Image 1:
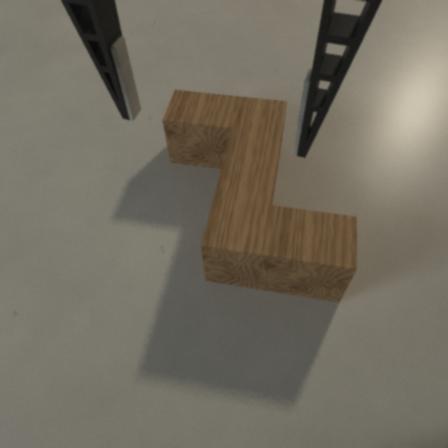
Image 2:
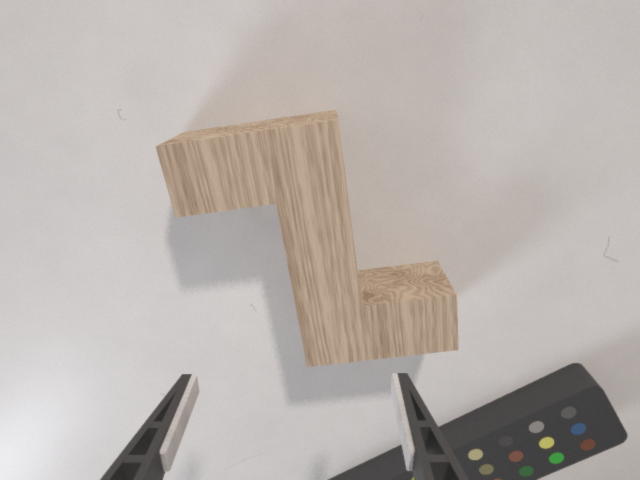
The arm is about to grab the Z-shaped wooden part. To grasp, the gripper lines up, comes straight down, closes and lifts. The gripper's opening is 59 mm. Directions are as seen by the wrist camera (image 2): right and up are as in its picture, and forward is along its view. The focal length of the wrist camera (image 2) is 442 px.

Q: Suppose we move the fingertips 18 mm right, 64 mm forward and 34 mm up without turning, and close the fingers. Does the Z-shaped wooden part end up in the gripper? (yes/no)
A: no

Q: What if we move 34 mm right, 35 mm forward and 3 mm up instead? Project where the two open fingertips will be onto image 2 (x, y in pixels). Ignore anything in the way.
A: [312, 346] and [465, 345]

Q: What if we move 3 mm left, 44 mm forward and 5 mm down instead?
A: [221, 360] and [367, 360]
